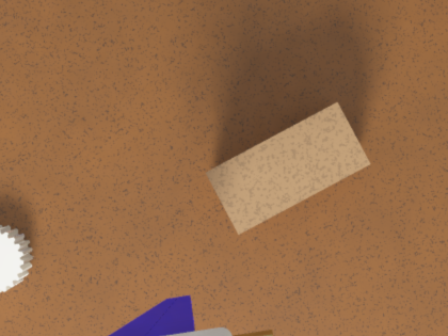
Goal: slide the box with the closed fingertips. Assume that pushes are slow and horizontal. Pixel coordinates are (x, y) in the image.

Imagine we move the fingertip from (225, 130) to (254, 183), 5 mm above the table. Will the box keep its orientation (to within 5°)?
No.
